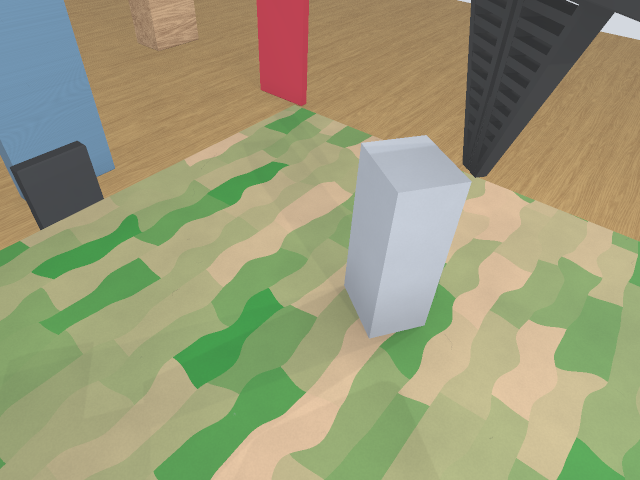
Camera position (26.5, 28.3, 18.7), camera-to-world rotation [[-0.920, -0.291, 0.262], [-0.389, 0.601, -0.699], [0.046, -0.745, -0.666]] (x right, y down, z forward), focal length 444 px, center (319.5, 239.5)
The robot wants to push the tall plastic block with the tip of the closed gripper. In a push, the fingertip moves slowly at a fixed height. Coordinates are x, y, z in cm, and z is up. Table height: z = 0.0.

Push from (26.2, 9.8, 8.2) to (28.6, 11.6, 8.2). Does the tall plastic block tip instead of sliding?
Yes.
